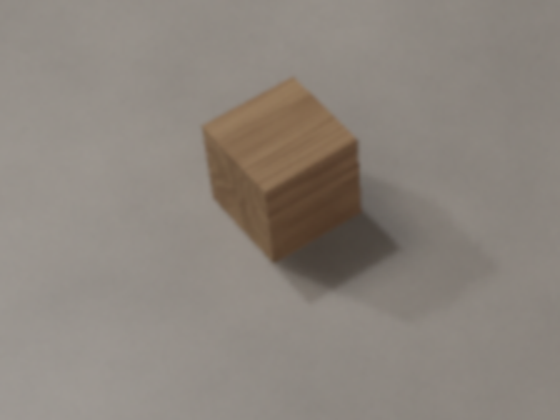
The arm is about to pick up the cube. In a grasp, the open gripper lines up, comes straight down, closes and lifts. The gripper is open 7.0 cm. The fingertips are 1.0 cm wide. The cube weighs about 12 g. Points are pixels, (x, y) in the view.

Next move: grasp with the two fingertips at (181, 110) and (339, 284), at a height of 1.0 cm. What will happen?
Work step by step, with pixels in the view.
Way in: clear.
The fingers overlap it by 1.7 cm from their tips.
Width at the pads: 2.6 cm
Once gripped, the pads press on it head-on.
Weight: about 12 g
Center of mass: (283, 169), 0.8 cm horizontally from the middle of where it's gripped
The pads can hold that.
Answer: It's held firmly, and lifts cleanly.
